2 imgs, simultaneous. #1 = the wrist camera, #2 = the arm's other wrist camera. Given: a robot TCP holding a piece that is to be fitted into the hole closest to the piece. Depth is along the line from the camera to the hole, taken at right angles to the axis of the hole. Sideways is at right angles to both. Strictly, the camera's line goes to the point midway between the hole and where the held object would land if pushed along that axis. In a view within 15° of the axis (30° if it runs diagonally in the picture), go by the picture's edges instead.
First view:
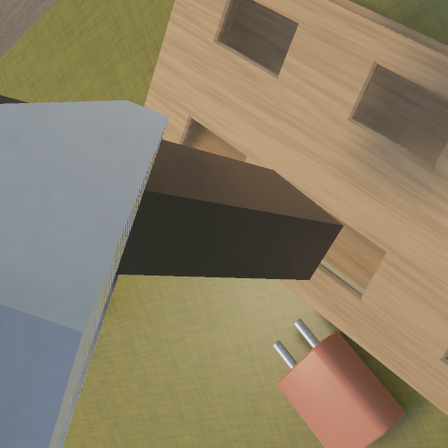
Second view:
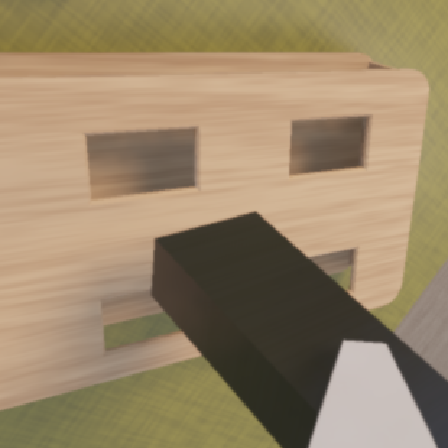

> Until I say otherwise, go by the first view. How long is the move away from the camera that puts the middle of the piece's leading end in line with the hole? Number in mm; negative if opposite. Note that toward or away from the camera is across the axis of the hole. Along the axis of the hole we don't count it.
10.0
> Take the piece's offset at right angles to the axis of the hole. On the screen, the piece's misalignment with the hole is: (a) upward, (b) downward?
(a) upward
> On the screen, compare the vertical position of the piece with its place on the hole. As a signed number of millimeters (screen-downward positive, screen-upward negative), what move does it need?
+14.2 mm
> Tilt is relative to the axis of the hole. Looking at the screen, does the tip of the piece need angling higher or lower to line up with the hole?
Higher
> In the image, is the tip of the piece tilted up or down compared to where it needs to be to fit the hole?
down
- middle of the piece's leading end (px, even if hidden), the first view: [292, 223]
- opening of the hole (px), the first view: [335, 248]
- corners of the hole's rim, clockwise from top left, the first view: [312, 201], [385, 252], [360, 297], [291, 245]
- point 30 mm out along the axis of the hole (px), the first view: [293, 268]
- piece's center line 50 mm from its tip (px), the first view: [182, 205]
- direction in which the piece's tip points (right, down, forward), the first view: [0.63, 0.13, 0.77]
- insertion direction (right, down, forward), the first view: [0.59, -0.15, 0.79]
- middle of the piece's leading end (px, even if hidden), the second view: [203, 250]
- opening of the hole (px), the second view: [145, 164]
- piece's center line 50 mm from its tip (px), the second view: [307, 355]
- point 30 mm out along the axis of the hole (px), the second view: [178, 196]
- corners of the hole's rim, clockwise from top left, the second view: [86, 136], [196, 128], [197, 189], [92, 202]
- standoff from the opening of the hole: 34.5 mm
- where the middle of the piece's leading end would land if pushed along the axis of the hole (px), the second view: [164, 209]
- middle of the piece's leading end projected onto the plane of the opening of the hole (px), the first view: [342, 205]
